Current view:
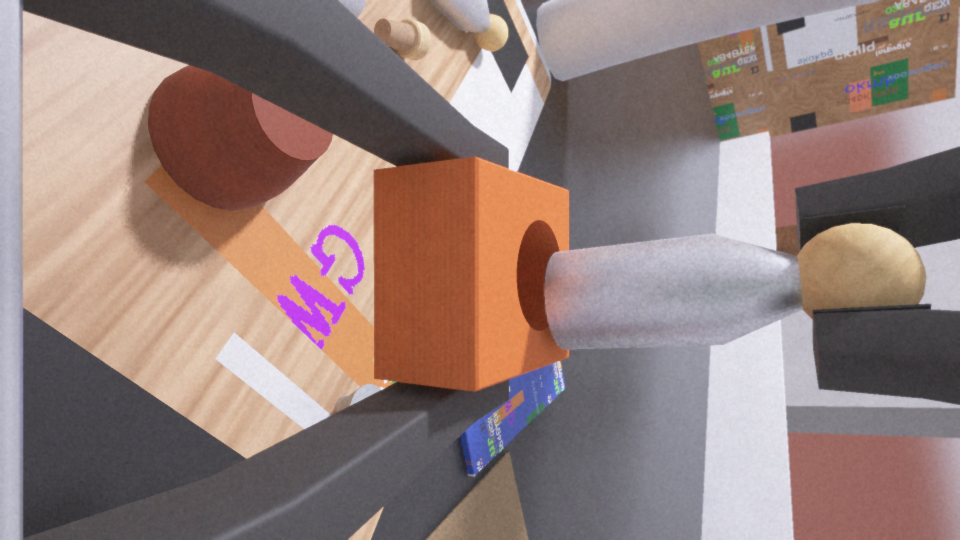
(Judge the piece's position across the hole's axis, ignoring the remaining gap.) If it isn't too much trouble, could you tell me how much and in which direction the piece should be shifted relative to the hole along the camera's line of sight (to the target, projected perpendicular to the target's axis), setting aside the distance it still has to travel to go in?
11 mm toward the camera
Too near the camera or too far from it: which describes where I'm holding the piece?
Too far from it.
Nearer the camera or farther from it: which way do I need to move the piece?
Nearer the camera.
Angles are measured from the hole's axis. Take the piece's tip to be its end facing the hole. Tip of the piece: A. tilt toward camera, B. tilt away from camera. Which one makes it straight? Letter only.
B
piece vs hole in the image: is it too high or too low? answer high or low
low
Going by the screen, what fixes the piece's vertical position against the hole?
Bring it higher
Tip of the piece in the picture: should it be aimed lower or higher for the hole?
higher
